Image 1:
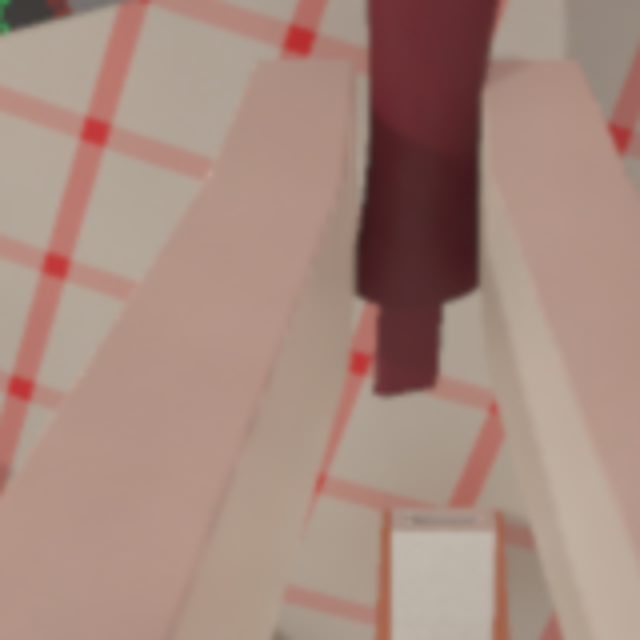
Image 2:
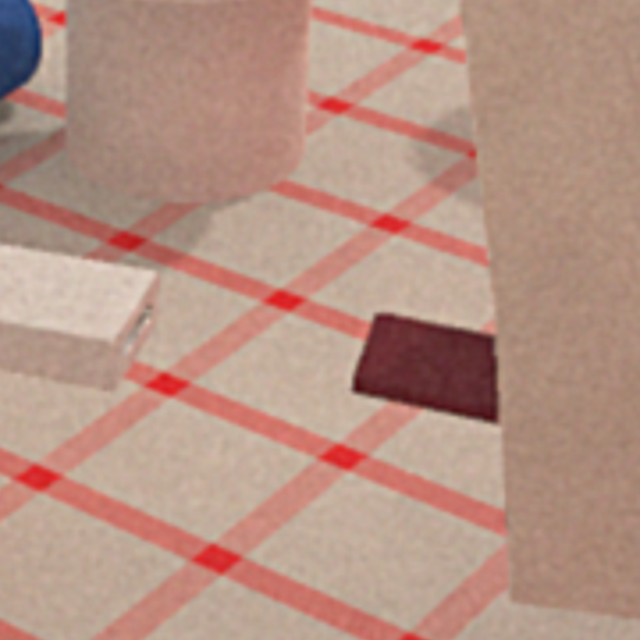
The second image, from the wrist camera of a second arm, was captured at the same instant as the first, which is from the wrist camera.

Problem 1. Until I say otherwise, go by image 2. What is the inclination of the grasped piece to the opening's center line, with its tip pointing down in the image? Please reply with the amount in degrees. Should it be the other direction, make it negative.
-1.7
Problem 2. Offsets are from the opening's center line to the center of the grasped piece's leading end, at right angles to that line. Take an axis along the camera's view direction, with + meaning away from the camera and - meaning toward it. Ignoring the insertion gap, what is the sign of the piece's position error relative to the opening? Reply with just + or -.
+
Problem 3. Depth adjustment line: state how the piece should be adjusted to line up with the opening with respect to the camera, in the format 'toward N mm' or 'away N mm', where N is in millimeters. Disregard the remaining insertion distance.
toward 3.1 mm
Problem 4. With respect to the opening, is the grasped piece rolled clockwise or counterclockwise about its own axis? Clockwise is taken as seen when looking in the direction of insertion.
Counterclockwise
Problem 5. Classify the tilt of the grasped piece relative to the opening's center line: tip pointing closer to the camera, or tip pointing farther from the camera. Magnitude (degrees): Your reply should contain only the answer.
2.8 degrees farther
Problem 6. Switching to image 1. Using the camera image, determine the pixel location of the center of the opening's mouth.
[443, 519]
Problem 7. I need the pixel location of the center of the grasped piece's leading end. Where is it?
[407, 391]
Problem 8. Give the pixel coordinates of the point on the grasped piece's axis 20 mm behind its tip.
[420, 205]
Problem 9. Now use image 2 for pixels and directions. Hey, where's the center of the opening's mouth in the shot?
[136, 331]
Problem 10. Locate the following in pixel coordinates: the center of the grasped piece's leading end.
[364, 348]
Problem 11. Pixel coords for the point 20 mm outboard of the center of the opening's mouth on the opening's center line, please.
[424, 383]
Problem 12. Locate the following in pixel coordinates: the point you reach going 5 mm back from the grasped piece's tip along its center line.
[436, 363]
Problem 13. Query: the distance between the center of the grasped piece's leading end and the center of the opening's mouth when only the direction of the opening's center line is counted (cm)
1.51
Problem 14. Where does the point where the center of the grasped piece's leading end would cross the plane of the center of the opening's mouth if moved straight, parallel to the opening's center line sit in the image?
[152, 310]
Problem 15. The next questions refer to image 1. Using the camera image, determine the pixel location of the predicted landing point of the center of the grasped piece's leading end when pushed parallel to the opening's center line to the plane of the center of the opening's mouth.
[407, 517]
